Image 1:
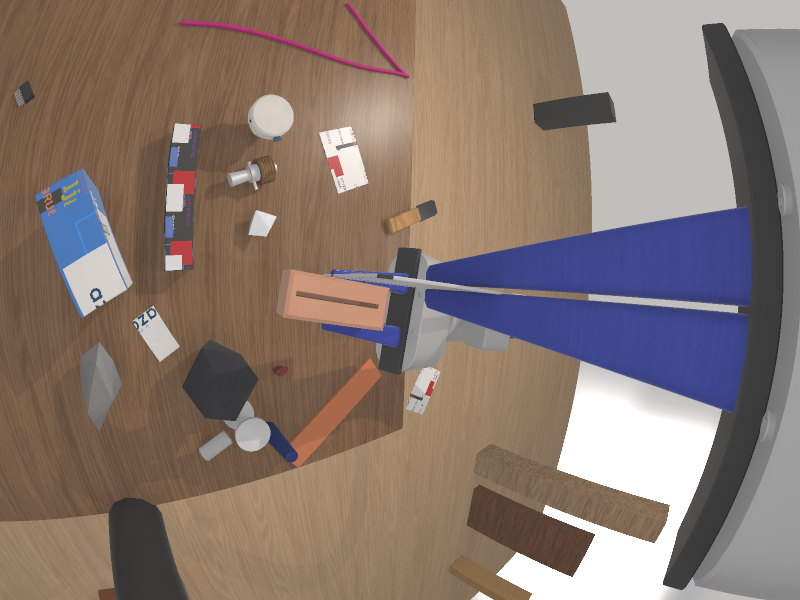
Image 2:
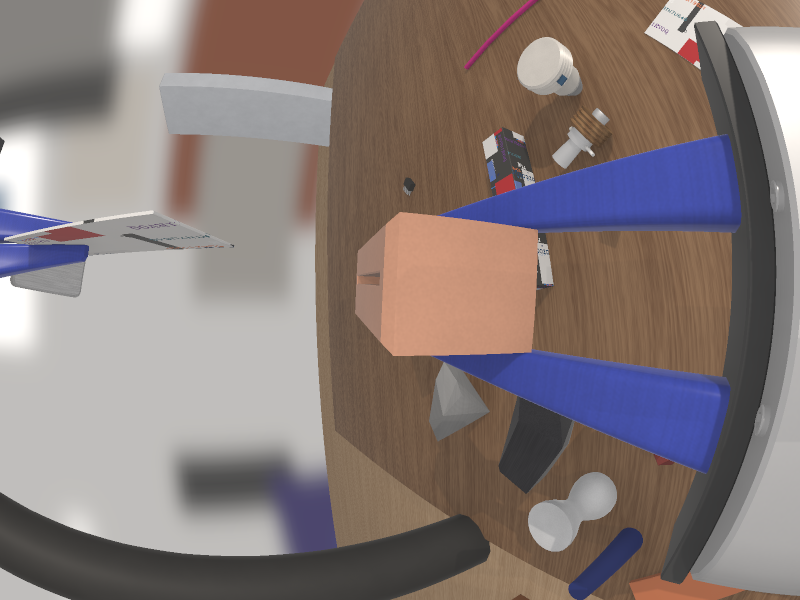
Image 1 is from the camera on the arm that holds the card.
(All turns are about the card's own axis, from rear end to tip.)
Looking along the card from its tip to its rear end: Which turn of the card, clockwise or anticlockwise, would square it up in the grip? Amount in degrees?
Clockwise, 4°

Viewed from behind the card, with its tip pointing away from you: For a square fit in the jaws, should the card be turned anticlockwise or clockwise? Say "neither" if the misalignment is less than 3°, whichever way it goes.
Anticlockwise

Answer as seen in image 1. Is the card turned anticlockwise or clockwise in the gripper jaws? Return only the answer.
Clockwise
